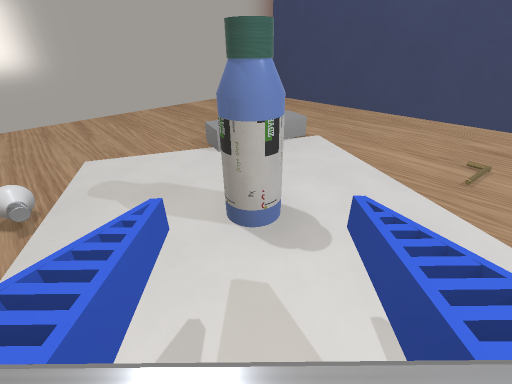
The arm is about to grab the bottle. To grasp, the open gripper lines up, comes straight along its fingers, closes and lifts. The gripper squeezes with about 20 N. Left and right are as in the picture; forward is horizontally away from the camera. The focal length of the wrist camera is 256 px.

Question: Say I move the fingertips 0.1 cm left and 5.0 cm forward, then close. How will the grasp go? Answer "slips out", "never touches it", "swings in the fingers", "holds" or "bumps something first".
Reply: never touches it

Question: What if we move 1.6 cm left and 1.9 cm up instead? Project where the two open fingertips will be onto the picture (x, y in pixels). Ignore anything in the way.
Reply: (118, 175) and (317, 173)

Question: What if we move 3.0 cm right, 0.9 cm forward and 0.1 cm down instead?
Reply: (236, 204) and (406, 201)

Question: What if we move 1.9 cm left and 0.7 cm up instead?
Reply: (119, 202) and (308, 199)

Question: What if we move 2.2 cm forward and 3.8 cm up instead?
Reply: (164, 112) and (348, 110)

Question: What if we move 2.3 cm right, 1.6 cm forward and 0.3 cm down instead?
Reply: (224, 199) and (386, 197)

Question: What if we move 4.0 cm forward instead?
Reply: (187, 174) and (327, 172)
